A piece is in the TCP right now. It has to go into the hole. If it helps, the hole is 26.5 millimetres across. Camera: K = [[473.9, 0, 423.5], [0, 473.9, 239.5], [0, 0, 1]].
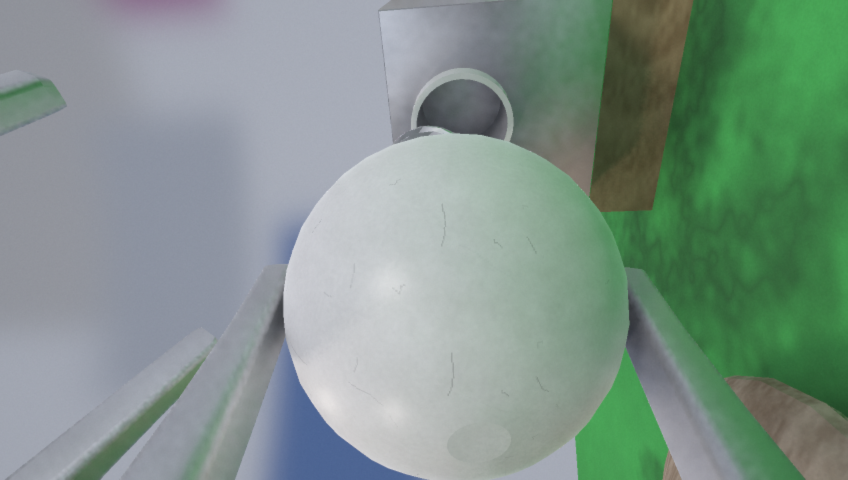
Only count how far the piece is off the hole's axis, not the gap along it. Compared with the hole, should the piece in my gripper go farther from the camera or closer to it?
It should go closer to the camera.
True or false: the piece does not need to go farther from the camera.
True
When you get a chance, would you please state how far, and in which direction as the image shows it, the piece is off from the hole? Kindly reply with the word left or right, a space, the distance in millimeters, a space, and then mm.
left 9.0 mm
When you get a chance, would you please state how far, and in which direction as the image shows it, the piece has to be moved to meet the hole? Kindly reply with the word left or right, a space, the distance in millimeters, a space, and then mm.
right 9.0 mm
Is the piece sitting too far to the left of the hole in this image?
Yes
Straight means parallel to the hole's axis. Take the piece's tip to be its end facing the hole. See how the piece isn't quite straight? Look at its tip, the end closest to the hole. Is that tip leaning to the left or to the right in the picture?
Left
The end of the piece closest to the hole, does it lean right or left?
It leans left.
